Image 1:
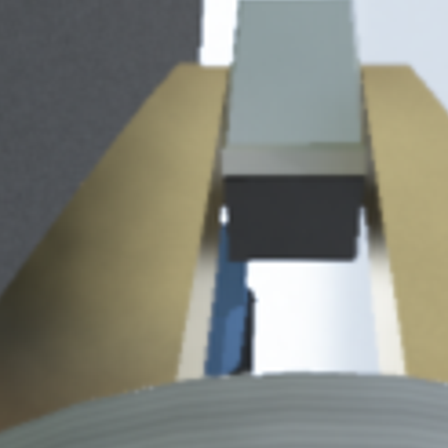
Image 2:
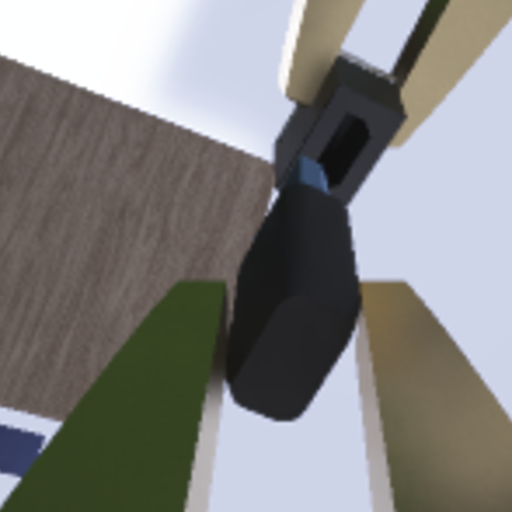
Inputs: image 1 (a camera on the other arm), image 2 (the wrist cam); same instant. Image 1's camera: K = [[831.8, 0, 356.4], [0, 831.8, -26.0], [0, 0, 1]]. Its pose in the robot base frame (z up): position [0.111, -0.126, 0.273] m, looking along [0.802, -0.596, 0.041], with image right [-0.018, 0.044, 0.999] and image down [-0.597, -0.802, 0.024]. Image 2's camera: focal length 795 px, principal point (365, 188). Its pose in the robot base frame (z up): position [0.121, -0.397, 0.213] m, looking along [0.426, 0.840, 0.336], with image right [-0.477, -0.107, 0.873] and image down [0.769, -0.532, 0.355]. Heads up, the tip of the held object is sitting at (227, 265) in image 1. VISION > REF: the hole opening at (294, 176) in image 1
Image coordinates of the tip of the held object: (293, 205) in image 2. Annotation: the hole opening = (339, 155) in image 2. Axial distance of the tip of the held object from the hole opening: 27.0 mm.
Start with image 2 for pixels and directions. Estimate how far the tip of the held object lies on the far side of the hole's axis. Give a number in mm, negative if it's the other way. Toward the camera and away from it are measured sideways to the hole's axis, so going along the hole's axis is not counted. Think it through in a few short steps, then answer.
Image 2: leading end at (293, 205), hole at (339, 155)
Image 1: leading end at (227, 265), hole at (294, 176)
Let g be the gap along the axis, d the offset away from image 2's camera, and s the offset to the right in image 2
s ≈ -11.2 mm
In image 2 it looks 8.8 mm out along the axis: 0.5 g + 0.87 d + 0.05 s = 8.8
In image 1 it looks 15.5 mm out along the axis: 0.64 g - 0.64 d + 0.42 s = 15.5
Solving: g = 26.9 mm, d = -4.7 mm
So: -4.7

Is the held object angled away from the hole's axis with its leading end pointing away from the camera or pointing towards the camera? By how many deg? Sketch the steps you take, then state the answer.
If it were straight, the held object would be seen about 33° from end-on
It's seen about 24° from end-on
Its tail end leans 33 - 24 = 9° towards the camera, so its leading end points away from the camera
So: 9 degrees away

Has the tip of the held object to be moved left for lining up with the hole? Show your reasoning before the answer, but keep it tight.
Leading end at (293, 205), hole at (339, 155)
Gap along the axis ≈ 27.0 mm
Pushed straight in, it lands at (290, 142)
Its miss has a component of 47.4 px left
Scale that way ≈ 4.22 px/mm
Offset = 47.4 / 4.22 = 11.2 mm
So: No
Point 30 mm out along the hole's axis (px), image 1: (293, 285)
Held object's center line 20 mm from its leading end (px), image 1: (219, 338)
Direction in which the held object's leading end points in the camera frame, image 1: [0.15, -0.87, -0.47]
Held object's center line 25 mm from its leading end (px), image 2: (292, 261)
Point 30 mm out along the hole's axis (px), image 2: (350, 226)
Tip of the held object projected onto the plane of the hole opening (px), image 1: (220, 166)

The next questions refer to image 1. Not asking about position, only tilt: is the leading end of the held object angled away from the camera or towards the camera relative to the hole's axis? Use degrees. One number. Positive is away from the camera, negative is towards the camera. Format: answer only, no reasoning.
7

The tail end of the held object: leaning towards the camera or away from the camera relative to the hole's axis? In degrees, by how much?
7 degrees towards
